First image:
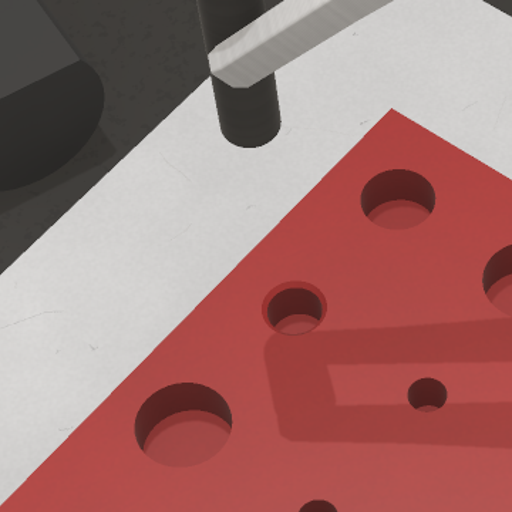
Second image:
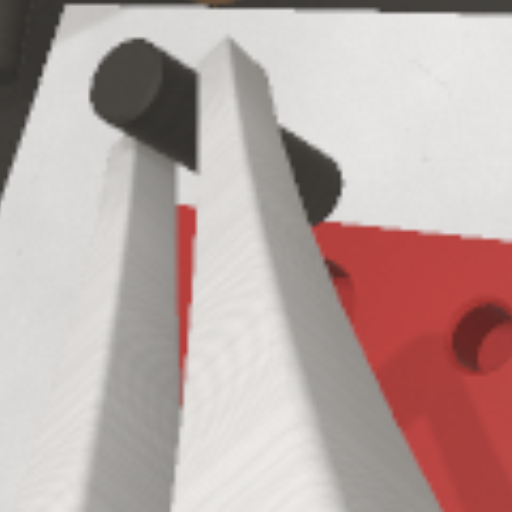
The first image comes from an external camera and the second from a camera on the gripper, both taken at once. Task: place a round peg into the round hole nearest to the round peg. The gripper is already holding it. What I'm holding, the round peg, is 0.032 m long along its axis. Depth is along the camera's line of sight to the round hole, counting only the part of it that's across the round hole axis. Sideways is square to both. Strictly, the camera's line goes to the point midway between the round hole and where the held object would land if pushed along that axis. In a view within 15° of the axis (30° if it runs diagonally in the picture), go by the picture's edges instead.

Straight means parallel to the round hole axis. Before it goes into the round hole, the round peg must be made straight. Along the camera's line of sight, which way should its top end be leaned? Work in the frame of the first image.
Away from the camera
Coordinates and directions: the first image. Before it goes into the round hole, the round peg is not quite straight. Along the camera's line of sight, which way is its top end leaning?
Toward the camera
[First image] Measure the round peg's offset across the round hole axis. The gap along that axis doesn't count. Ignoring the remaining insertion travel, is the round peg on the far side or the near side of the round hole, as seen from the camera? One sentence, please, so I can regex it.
It is on the far side.
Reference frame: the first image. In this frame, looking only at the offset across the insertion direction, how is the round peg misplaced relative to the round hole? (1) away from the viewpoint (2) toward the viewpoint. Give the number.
1
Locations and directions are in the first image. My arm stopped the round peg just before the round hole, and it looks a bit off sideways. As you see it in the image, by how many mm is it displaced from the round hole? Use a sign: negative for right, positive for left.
+2 mm
